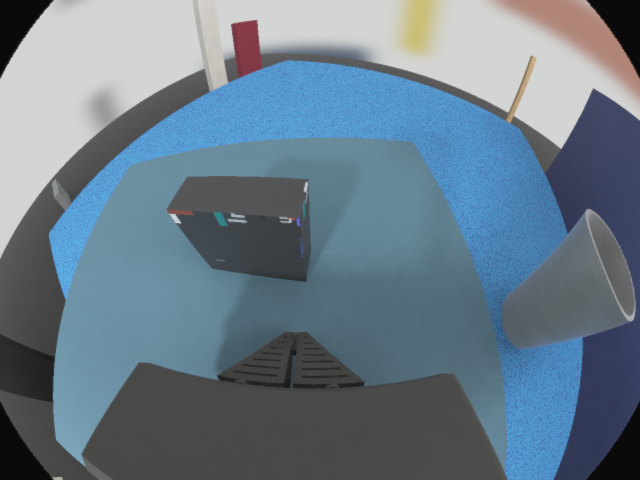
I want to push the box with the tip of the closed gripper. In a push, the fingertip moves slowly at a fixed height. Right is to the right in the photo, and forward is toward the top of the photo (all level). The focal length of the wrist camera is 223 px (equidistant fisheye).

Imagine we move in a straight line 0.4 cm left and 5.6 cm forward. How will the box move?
It slides, and turns counterclockwise by about 25° (seen from above).

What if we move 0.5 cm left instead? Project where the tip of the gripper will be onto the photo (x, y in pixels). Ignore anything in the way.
(287, 334)
